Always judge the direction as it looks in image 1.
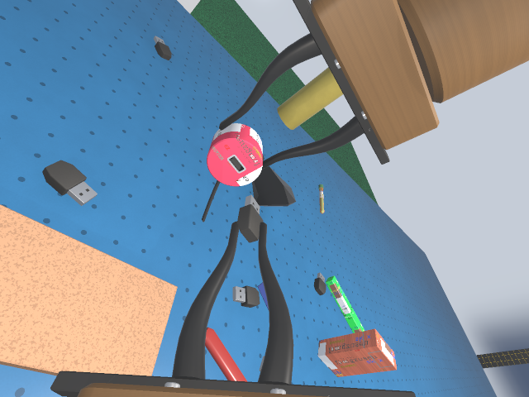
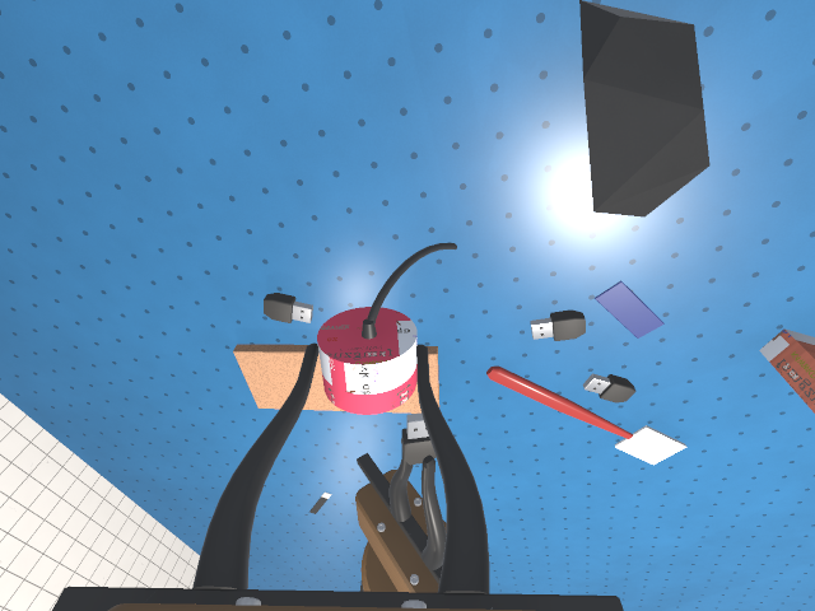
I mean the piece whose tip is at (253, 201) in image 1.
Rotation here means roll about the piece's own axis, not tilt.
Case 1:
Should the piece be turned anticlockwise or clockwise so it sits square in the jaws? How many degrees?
clockwise, 26°
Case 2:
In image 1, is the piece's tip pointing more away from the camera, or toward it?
away
